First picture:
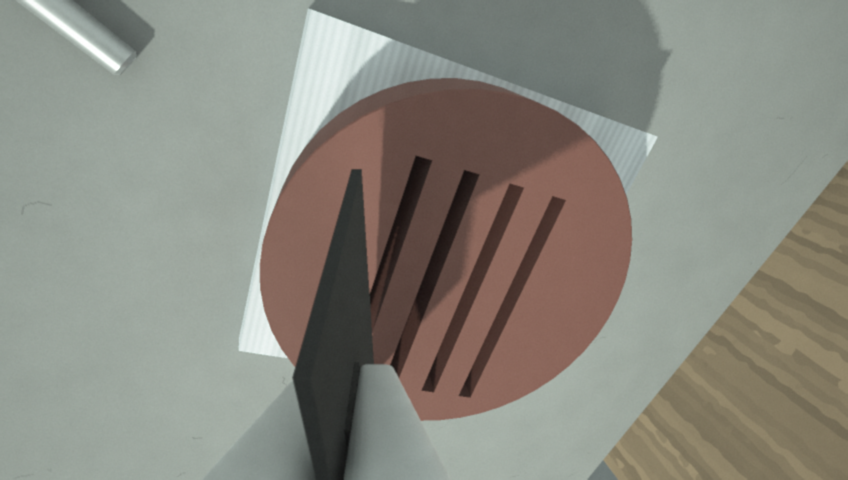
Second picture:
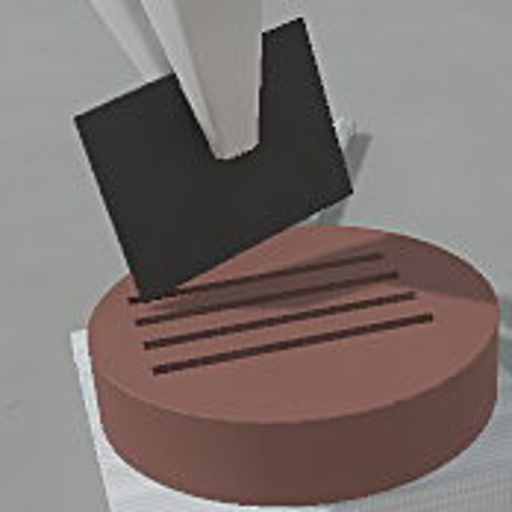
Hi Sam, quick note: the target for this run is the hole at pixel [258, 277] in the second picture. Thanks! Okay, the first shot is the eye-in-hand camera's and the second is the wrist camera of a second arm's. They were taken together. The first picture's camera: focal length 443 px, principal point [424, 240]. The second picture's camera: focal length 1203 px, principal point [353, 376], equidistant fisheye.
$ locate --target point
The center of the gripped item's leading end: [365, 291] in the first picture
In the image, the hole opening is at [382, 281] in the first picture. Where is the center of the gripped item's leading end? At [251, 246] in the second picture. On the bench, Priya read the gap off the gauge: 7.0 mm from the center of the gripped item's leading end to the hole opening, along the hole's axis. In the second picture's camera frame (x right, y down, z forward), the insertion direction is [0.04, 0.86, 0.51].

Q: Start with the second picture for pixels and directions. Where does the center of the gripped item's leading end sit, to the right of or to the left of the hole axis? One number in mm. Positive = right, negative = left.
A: -0.9
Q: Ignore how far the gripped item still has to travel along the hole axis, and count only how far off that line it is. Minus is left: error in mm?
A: -0.9 mm
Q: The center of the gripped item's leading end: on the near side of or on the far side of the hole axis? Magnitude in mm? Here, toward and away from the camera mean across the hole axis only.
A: 4.7 mm to the far side
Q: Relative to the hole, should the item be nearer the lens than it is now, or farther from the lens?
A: Nearer
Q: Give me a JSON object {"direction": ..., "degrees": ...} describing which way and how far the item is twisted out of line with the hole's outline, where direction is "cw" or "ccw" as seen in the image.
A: {"direction": "ccw", "degrees": 18}
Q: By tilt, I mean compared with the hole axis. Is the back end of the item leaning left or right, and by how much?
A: Left, 12°
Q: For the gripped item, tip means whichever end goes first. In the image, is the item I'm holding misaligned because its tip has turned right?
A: Yes
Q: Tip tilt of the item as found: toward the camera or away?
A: As found, the tip is tilted 2° toward the camera.
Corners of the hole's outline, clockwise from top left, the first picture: [415, 155], [432, 160], [355, 381], [341, 379]
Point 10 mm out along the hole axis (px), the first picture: [384, 302]
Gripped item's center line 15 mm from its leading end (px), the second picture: [234, 194]
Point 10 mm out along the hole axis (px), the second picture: [255, 242]
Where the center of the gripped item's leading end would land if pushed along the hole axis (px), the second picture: [253, 270]
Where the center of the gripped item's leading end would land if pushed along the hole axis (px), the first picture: [364, 277]
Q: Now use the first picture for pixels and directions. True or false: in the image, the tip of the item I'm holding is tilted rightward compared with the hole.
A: True
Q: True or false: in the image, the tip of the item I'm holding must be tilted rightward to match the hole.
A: False
